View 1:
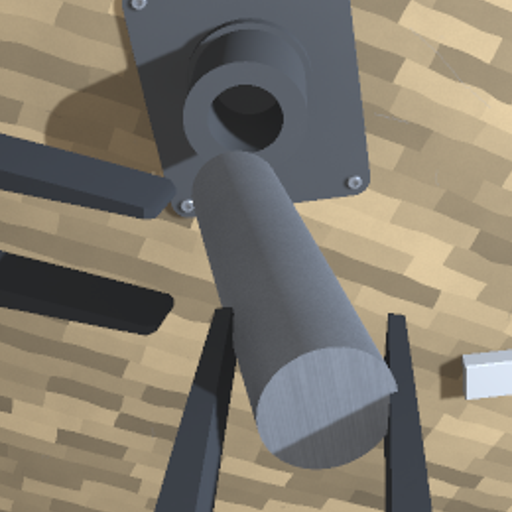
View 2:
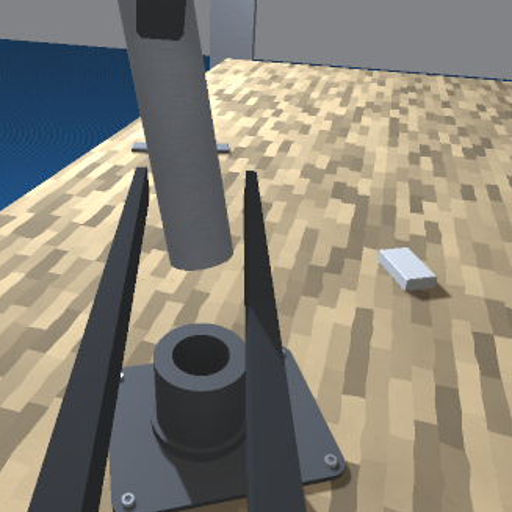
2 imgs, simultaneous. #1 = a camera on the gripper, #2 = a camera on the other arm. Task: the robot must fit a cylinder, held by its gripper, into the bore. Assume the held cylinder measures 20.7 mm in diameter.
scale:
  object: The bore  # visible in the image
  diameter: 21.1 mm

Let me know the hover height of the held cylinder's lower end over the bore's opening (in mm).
42.4 mm
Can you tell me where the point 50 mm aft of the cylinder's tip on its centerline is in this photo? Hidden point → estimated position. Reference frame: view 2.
(173, 99)
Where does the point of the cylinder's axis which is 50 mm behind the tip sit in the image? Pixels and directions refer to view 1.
(273, 282)
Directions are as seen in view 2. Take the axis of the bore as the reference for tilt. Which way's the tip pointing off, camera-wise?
Toward the camera.
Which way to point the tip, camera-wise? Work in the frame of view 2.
Away from the camera.
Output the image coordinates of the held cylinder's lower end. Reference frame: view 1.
(235, 192)
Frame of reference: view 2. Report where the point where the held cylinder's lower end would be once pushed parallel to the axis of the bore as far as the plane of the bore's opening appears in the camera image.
(201, 355)
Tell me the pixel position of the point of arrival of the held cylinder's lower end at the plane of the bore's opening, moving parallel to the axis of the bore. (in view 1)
(242, 119)
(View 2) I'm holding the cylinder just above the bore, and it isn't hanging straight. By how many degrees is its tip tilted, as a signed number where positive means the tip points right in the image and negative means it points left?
10°
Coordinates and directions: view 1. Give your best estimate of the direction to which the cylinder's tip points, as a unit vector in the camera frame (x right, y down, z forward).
[-0.24, -0.53, 0.81]
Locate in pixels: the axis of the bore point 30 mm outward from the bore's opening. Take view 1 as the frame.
(240, 168)
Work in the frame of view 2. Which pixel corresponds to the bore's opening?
(201, 354)
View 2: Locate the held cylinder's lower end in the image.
(201, 256)
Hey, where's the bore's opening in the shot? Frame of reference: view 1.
(245, 119)
